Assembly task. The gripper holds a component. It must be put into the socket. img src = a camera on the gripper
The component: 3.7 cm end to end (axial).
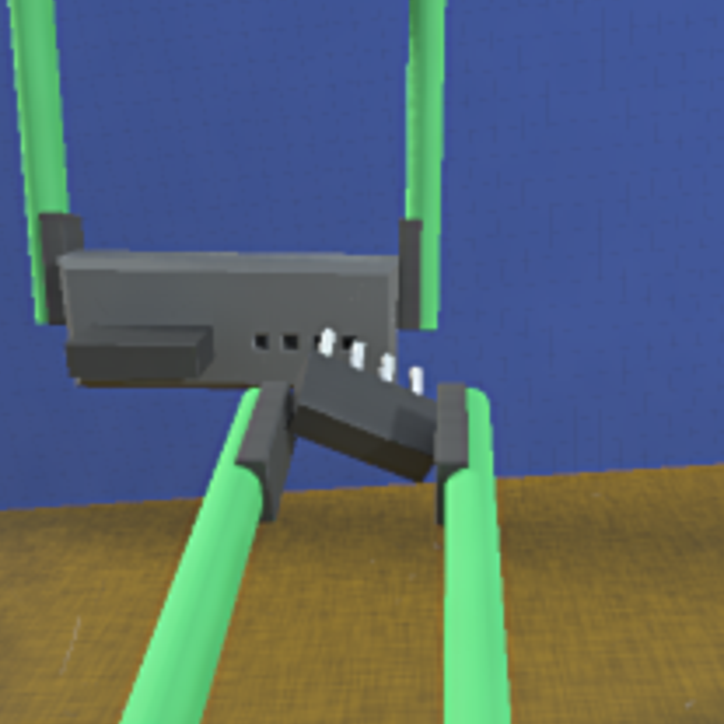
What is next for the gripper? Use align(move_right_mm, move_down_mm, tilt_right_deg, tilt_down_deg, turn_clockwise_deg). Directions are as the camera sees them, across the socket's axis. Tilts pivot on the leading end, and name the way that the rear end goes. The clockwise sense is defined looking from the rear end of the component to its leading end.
align(-19.7, 3.5, 2, -18, -26)
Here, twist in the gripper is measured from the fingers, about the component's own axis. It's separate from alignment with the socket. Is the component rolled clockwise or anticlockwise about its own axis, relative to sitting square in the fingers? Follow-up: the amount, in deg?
Clockwise, 27°
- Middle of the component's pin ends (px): x=372, y=353
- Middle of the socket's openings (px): x=304, y=343
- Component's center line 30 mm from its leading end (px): x=364, y=426
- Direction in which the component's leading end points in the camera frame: [0.03, -0.65, 0.76]
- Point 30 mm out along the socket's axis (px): x=291, y=373
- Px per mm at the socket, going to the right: 3.6
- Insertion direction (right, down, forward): [-0.01, -0.39, 0.92]
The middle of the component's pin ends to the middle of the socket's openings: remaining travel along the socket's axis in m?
Unclear from this far: roughly 0.002 to 0.027 m. A closer look would help.
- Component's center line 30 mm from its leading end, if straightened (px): x=368, y=389
